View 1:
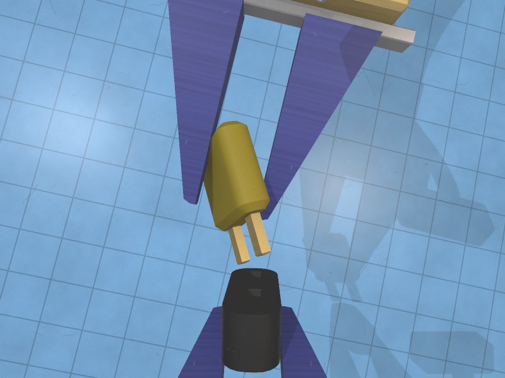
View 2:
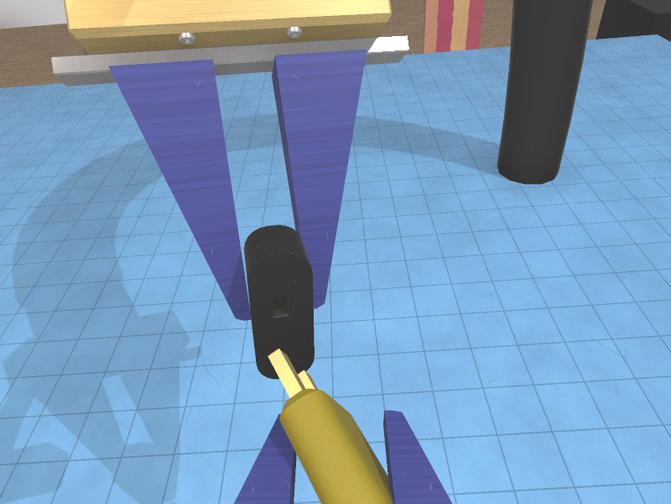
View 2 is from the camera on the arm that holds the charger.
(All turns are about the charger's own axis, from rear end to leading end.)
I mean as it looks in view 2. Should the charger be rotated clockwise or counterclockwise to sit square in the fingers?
clockwise

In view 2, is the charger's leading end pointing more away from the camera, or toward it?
away
